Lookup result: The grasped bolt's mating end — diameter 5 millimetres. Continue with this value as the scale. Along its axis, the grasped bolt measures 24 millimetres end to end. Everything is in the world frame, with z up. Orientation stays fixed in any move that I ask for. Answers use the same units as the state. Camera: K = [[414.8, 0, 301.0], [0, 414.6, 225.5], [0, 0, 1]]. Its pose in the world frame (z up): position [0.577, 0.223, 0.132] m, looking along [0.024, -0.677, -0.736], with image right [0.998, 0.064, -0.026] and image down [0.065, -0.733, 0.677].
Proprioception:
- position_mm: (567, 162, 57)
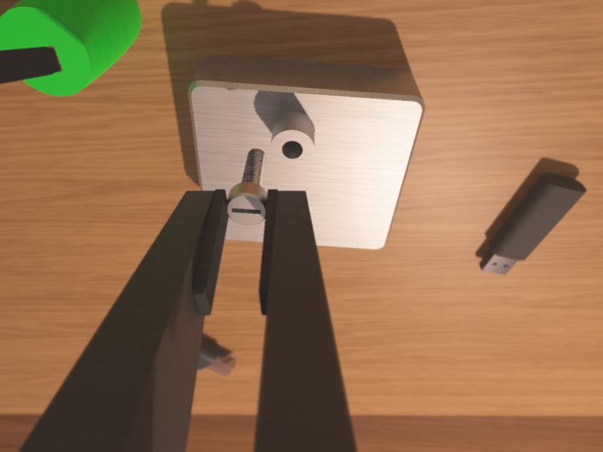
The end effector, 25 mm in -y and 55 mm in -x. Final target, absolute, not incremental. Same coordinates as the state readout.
(512, 137, 57)

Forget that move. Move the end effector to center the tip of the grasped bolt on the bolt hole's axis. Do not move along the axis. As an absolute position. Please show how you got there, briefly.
Now at (567, 162, 57)
Move by (9, -1, 0)
x: 567 + 9 = 576
y: 162 - 1 = 161
z: 57 + 0 = 57
Answer: (576, 161, 57)
